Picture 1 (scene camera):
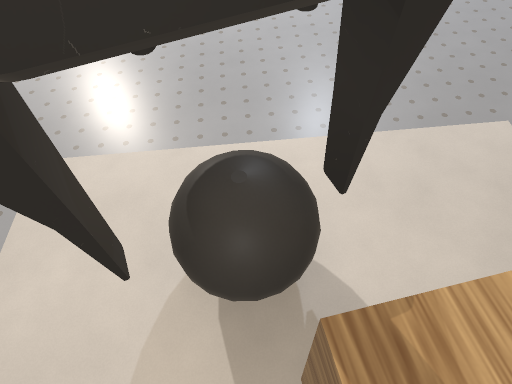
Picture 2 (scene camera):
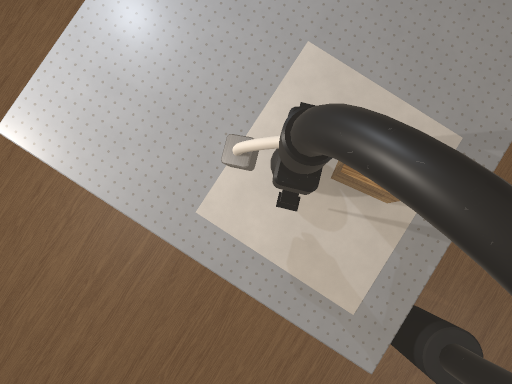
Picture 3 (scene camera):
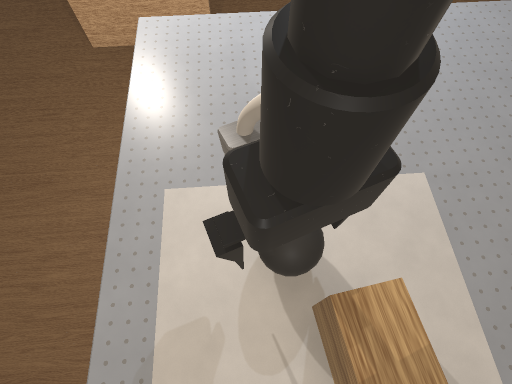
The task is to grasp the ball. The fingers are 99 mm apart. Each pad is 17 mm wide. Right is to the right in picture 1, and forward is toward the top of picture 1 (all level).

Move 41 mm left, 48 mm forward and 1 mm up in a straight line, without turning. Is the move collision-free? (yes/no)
yes
